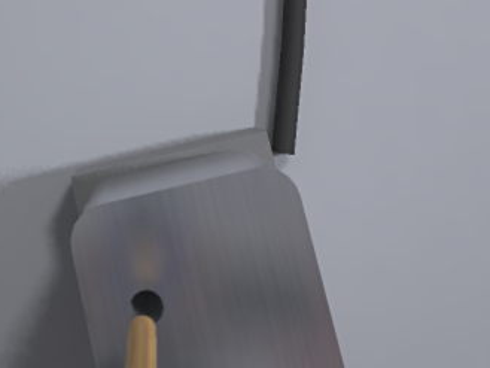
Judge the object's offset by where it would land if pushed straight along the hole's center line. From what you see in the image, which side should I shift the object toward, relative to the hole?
The right
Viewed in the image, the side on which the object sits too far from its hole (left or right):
Left
